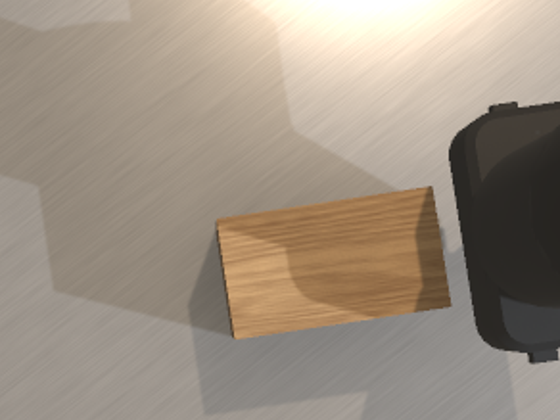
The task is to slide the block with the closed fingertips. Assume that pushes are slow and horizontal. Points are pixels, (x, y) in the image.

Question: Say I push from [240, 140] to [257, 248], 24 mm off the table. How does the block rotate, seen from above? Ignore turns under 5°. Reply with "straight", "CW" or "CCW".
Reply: CCW
